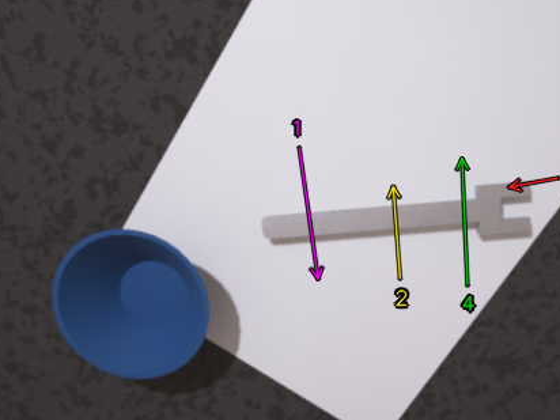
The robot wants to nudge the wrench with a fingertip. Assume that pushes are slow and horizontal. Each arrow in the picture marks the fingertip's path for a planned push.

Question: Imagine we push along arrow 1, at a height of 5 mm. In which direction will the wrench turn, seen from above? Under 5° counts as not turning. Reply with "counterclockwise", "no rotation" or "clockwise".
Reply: counterclockwise
